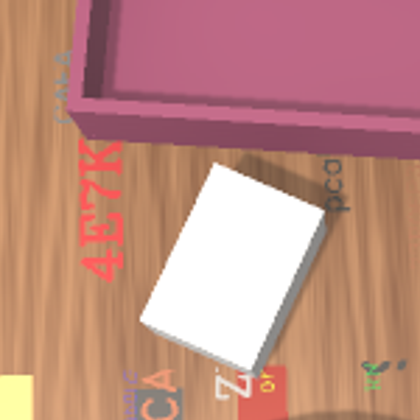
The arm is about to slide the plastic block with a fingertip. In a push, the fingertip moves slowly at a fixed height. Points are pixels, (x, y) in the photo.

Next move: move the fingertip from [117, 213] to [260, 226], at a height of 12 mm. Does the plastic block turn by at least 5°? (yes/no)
yes
